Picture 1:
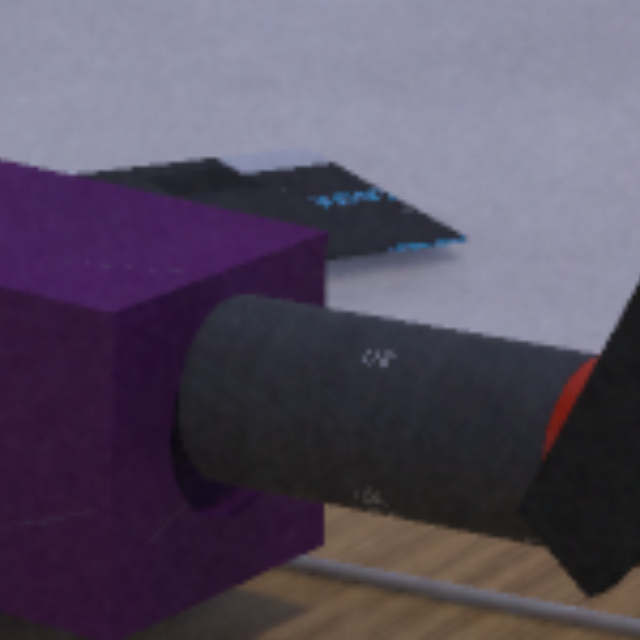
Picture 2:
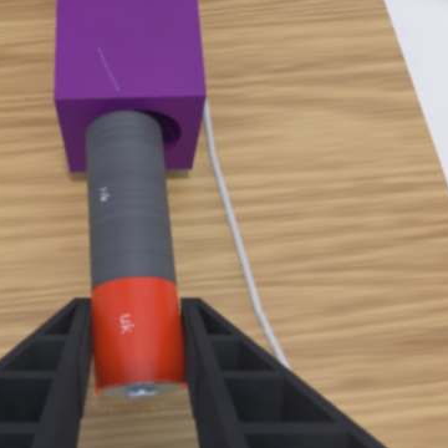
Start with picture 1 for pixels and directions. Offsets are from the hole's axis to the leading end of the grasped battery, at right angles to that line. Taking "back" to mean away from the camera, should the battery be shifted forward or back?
back
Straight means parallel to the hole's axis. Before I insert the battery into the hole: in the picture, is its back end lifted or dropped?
Lifted
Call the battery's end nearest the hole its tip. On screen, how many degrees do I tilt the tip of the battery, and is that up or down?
3.0°, up
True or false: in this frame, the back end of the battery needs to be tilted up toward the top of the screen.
False
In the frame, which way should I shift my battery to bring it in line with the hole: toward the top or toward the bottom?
bottom
